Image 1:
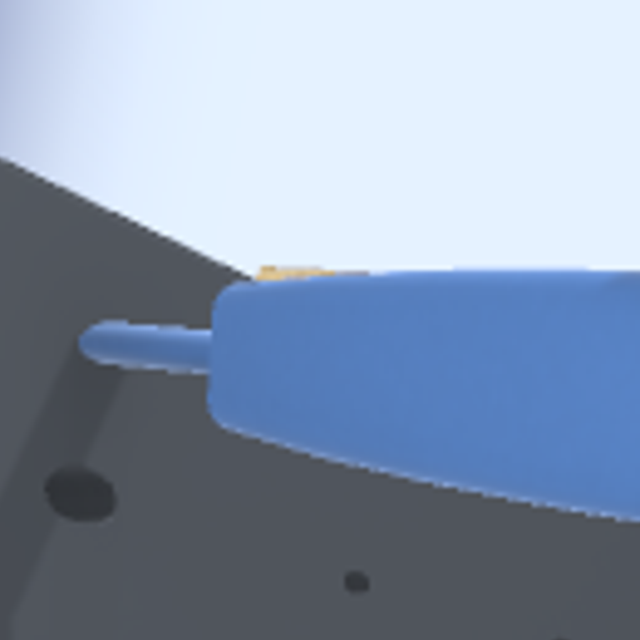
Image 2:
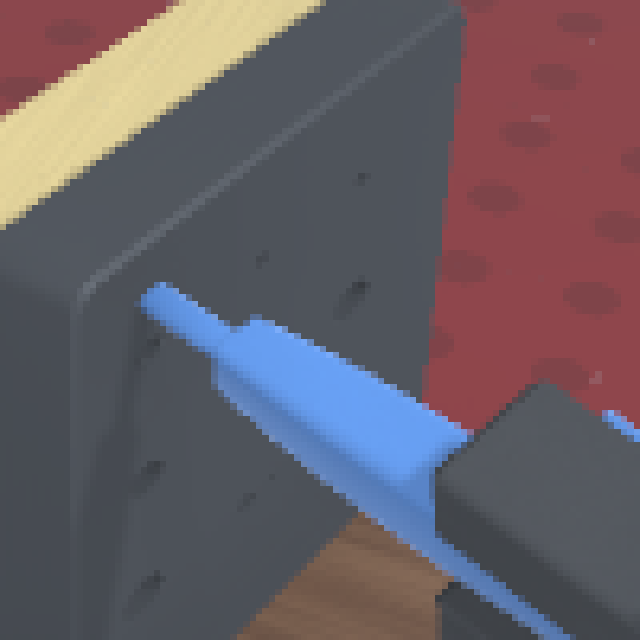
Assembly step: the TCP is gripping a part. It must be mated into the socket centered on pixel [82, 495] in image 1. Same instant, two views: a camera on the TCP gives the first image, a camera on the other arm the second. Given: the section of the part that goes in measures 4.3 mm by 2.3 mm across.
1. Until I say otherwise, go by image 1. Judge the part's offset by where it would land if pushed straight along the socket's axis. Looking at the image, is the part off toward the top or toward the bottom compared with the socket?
It's off toward the top of the image.
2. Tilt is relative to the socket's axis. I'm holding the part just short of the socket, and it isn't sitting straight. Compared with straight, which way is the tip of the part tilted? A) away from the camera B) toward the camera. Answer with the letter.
A
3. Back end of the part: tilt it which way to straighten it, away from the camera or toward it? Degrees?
Away from the camera, 7°
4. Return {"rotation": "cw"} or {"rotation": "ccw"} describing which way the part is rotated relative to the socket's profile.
{"rotation": "ccw"}
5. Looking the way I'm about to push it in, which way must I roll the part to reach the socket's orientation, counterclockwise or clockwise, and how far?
Clockwise, 15°.
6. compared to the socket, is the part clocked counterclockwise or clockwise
counterclockwise
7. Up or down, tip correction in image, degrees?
Down 5°
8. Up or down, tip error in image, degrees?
Up 5°
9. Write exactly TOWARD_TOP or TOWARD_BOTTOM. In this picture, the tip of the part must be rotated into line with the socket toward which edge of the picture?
TOWARD_BOTTOM
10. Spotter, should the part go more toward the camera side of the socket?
Yes
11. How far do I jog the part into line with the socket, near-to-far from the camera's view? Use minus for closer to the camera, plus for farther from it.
-1.8 mm
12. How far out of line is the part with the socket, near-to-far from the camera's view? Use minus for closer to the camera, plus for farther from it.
+1.8 mm
